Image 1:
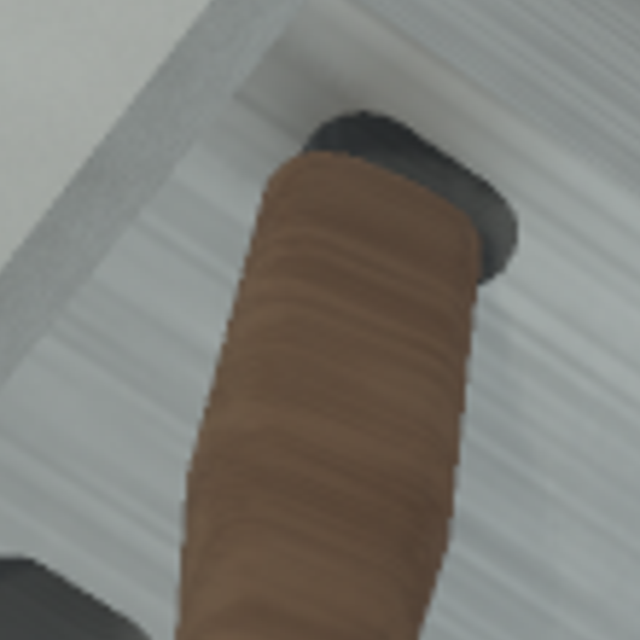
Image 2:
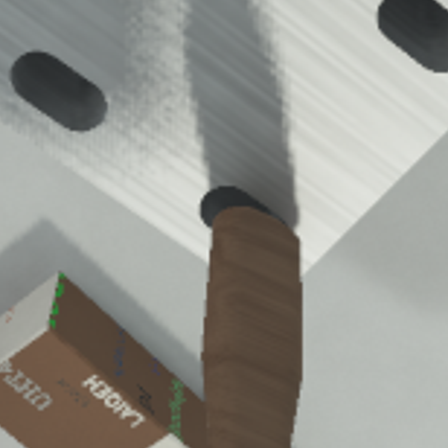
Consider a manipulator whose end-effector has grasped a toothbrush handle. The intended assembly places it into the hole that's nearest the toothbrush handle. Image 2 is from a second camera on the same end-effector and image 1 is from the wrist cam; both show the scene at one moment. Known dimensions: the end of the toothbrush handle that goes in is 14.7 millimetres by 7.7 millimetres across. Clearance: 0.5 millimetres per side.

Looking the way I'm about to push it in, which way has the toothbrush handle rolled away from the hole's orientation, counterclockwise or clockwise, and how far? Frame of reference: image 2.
Counterclockwise, 12°.
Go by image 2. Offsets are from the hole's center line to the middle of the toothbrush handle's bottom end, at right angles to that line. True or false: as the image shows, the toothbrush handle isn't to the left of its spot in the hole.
True
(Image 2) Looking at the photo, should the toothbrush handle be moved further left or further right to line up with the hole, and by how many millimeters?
Further left, 2 mm
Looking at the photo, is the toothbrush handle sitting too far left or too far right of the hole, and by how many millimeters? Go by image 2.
Too far right, 2 mm
